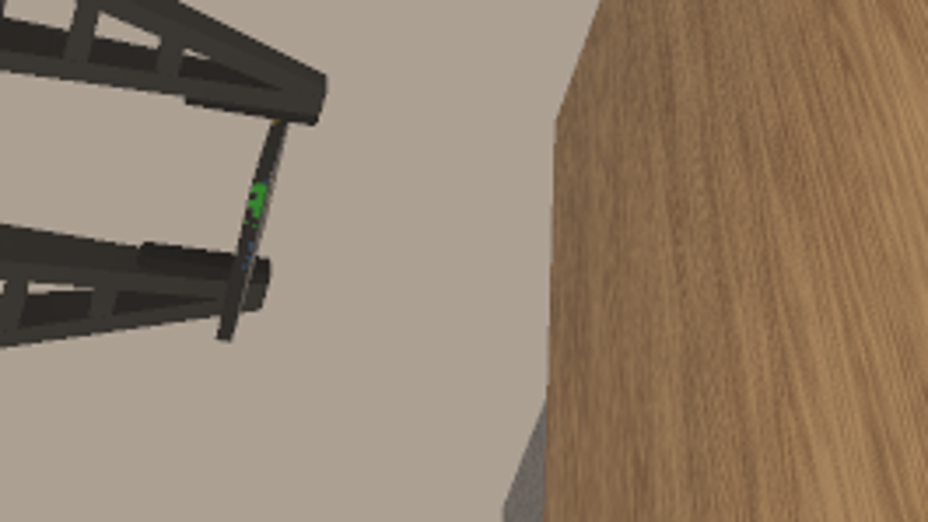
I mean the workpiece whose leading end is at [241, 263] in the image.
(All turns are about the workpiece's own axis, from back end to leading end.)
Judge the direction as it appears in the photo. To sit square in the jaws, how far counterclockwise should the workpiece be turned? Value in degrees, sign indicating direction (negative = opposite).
-3

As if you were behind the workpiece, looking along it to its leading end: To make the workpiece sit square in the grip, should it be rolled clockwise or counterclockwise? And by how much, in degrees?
counterclockwise, 3°

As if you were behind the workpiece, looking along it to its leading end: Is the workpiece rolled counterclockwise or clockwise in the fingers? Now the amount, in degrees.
clockwise, 3°
